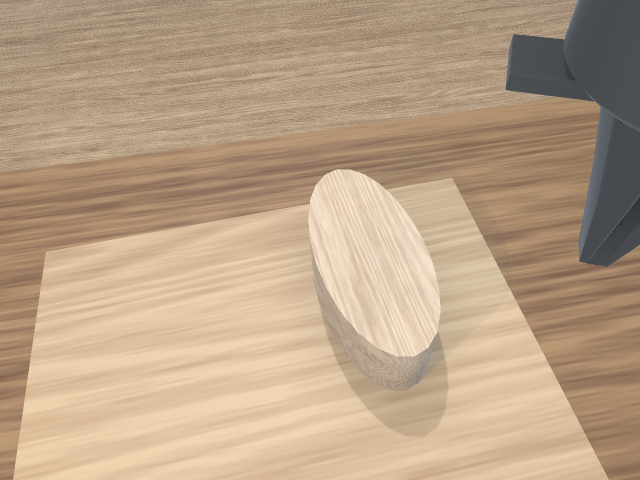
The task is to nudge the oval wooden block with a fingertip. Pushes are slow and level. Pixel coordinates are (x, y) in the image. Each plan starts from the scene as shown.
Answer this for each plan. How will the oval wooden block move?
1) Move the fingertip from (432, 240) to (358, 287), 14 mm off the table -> It slides along with almost no turn.
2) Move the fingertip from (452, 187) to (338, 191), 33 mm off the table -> It slides, and turns counterclockwise by about 20° (seen from above).
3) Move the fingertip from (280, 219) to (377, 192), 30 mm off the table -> It slides, and turns clockwise by about 35° (seen from above).
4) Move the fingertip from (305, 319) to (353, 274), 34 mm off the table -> It slides along with almost no turn.
